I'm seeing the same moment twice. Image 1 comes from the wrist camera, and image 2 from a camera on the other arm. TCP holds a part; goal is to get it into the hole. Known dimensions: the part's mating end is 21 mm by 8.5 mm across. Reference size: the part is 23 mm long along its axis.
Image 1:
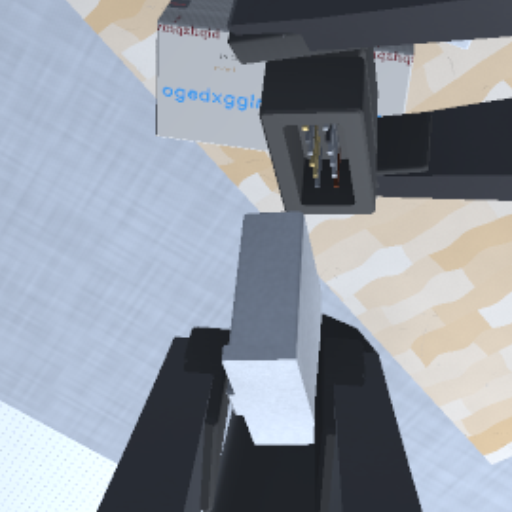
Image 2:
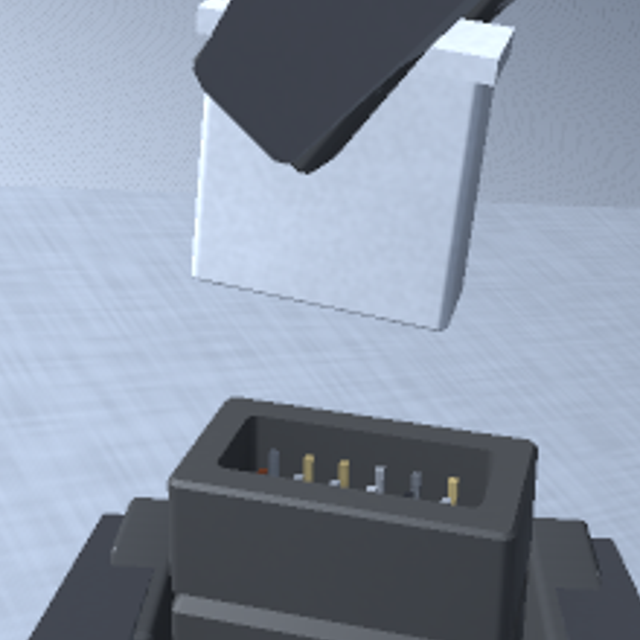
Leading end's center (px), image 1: [284, 255]
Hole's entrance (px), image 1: [320, 167]
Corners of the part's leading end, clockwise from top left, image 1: [242, 212], [303, 209], [322, 294], [267, 296]
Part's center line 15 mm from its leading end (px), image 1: [277, 350]
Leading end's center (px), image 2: [328, 284]
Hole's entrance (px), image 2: [358, 458]
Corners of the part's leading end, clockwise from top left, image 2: [222, 238], [463, 288], [445, 335], [188, 279]
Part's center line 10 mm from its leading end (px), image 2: [341, 170]
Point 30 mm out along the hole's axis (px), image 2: [368, 96]
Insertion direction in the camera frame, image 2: [-0.02, 0.95, 0.30]
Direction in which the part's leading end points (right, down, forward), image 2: [-0.11, 0.93, 0.36]
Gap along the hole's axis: 13 mm
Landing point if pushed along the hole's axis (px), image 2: [325, 421]
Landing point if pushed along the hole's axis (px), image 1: [291, 183]
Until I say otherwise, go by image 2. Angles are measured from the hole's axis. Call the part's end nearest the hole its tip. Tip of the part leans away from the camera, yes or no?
Yes
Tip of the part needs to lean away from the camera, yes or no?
No
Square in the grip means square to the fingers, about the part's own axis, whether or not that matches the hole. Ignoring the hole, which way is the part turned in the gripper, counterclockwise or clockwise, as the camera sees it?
It's turned counterclockwise in the gripper.
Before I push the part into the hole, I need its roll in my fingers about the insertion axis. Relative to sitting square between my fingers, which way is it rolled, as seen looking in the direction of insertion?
Counterclockwise
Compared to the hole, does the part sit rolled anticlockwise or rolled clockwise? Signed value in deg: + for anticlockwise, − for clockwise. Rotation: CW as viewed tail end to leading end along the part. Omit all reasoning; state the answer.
1.0
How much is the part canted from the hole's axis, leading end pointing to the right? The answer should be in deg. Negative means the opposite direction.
-5.0
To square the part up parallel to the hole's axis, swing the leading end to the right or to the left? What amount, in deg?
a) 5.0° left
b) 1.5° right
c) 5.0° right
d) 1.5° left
c
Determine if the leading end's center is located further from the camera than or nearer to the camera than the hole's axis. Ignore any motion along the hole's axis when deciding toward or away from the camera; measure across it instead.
Further
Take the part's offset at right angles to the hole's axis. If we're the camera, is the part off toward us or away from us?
away from us
